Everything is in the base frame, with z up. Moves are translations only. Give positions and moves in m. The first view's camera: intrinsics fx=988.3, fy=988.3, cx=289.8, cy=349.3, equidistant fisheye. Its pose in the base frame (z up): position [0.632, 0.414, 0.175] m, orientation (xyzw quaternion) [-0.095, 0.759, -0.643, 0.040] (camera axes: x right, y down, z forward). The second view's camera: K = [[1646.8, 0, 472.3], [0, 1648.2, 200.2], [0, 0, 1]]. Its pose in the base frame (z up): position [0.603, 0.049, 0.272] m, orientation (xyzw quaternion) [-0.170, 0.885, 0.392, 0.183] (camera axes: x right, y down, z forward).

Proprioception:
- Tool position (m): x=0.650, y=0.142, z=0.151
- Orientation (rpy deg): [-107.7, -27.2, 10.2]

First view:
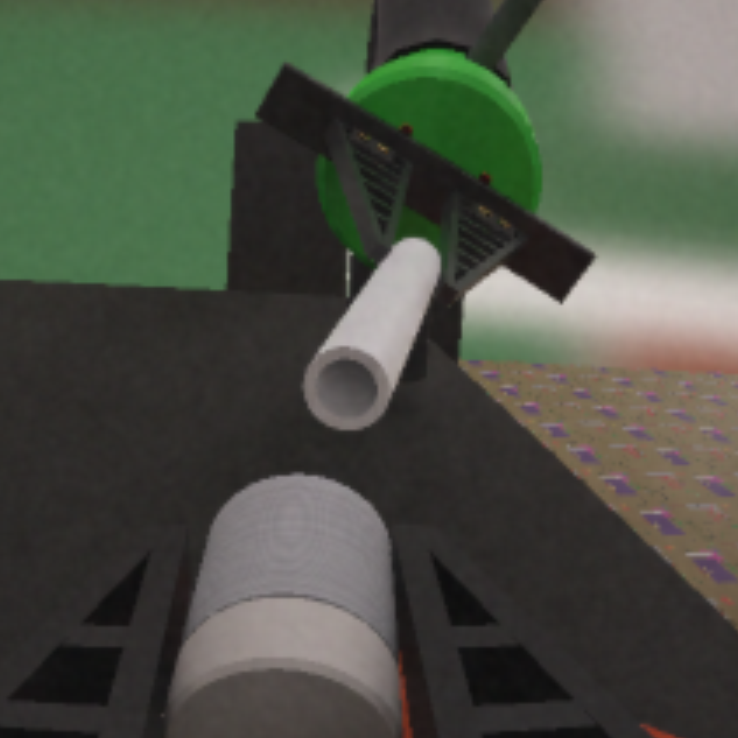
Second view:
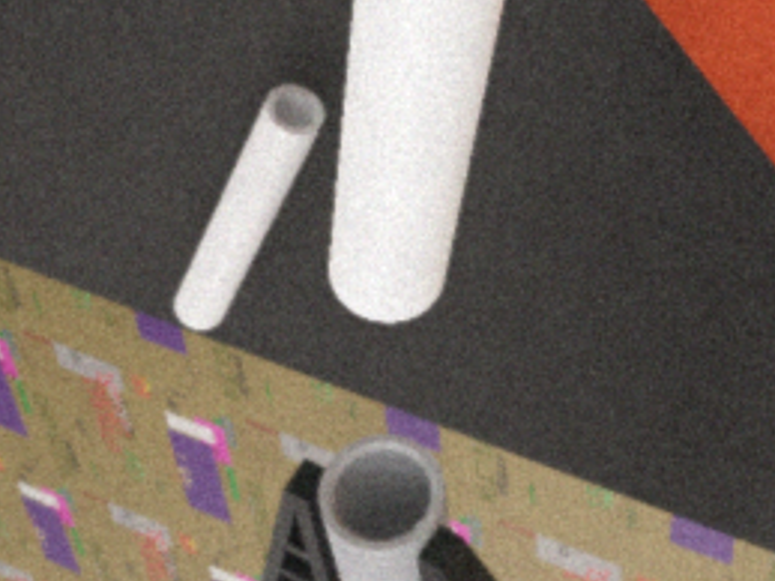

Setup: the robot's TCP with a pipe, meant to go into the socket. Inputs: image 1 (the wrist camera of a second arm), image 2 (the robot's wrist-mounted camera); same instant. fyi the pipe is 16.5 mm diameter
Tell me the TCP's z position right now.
0.151

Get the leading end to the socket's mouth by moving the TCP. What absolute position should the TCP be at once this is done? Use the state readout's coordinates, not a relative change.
x=0.646, y=0.210, z=0.144
